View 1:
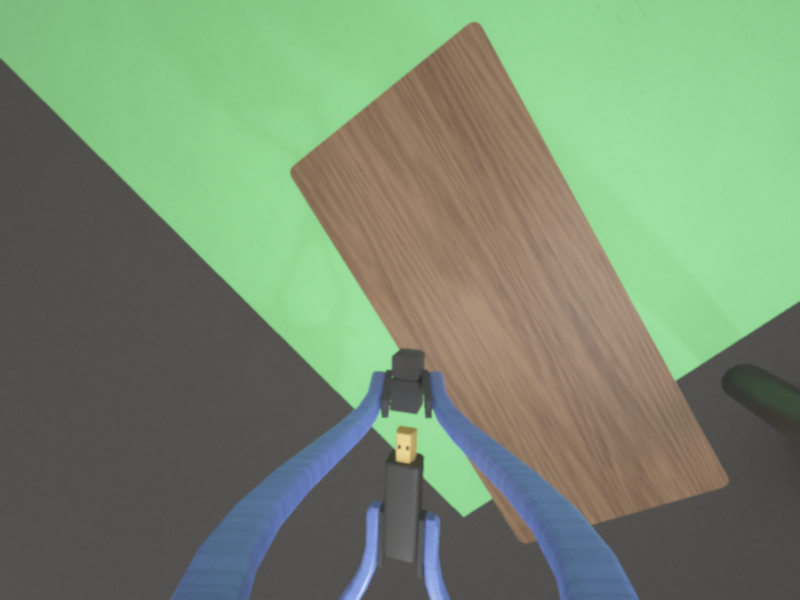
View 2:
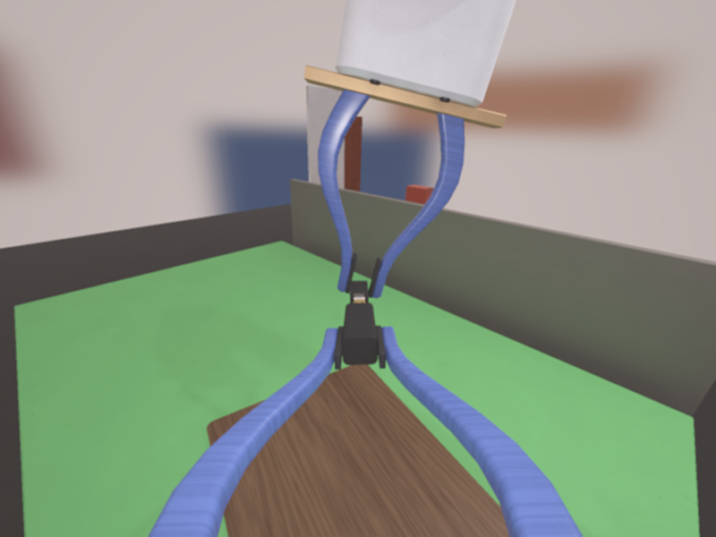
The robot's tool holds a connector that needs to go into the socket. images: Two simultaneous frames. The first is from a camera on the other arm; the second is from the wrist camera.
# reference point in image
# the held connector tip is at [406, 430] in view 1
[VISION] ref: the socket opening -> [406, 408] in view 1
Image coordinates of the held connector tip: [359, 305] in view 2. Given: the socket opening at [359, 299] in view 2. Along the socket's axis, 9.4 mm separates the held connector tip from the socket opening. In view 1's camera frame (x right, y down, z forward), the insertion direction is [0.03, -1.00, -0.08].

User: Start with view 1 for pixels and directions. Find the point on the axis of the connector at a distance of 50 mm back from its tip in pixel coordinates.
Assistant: [402, 543]
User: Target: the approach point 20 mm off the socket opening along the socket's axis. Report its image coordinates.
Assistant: [405, 454]
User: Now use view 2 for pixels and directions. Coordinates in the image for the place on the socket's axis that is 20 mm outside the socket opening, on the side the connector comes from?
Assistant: [359, 312]
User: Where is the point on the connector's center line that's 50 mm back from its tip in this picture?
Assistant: [359, 349]
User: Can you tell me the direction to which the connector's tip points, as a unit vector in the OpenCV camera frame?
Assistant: [0.00, -0.25, 0.97]
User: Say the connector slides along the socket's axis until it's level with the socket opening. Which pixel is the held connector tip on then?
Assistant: [359, 299]
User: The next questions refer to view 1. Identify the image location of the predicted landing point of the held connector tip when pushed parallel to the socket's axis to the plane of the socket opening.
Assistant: [407, 408]
